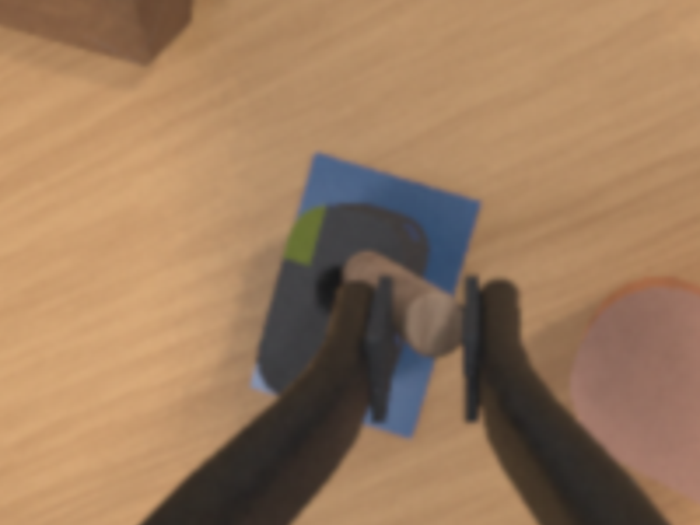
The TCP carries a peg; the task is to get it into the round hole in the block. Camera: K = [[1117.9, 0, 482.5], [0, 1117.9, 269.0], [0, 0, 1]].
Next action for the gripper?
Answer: Swing the peg's tail end 8° toward the top of the picture and 20° to the far side, pivoting on its tip. Shift the peg 1.3 mm toward the bottom of the picture and 7.9 mm to the far side. Then slide it straight in.
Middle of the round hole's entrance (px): (336, 291)
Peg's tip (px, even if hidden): (366, 274)
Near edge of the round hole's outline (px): (359, 283)
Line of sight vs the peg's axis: 10°
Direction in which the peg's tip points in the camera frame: [-0.24, -0.10, 0.97]

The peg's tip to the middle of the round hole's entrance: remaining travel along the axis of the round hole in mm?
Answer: Can't tell exactly from this far: roughly 0 to 6 mm. A closer look would settle it.
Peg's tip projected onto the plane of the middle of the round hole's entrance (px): (369, 273)
